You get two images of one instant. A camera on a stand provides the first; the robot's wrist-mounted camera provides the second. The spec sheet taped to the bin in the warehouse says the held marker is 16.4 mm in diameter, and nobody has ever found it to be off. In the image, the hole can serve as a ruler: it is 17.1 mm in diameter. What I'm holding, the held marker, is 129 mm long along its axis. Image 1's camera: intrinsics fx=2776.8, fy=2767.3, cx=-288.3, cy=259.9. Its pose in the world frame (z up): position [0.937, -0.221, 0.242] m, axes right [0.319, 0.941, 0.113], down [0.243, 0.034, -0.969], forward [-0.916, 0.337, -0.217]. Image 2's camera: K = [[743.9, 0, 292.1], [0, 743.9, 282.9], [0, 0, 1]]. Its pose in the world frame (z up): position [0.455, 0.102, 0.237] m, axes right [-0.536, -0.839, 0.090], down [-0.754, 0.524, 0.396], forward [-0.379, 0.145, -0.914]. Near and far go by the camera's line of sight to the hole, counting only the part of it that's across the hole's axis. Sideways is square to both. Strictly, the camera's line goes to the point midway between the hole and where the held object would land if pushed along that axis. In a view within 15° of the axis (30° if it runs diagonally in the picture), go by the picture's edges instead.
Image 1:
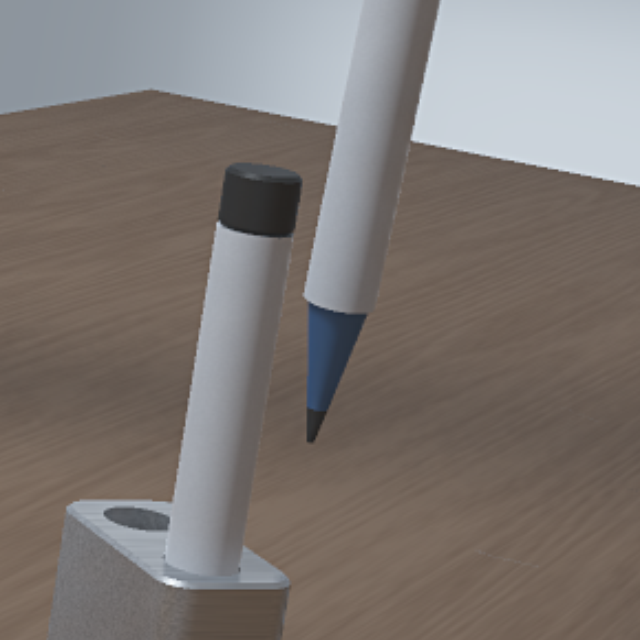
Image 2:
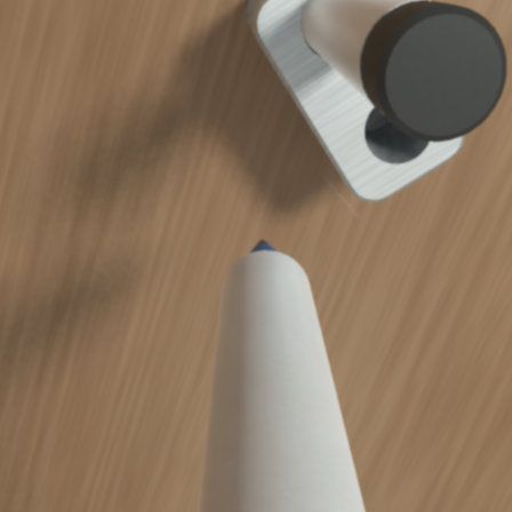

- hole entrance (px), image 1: (140, 518)
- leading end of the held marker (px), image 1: (310, 442)
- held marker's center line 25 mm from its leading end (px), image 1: (331, 341)
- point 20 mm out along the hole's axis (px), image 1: (153, 435)
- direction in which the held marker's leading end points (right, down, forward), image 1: [-0.12, 0.94, 0.31]
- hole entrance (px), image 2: (398, 129)
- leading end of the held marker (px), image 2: (262, 243)
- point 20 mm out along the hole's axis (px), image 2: (418, 148)
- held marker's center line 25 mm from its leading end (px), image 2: (264, 276)
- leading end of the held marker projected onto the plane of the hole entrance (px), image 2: (258, 216)
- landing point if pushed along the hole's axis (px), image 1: (297, 520)
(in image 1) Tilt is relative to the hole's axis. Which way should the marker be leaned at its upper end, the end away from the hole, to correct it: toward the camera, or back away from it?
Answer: Back away from it
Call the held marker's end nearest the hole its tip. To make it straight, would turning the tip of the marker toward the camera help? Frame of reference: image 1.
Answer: Yes
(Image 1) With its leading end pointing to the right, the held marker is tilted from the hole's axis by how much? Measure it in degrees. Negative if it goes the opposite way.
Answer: -2
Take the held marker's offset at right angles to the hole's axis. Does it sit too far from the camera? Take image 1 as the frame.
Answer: Yes.
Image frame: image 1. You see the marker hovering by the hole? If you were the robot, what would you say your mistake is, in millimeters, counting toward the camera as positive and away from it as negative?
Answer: -20.6 mm
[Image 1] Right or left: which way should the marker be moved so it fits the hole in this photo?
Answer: left
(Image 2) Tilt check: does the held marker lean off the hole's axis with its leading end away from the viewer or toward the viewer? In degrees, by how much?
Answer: 5° away
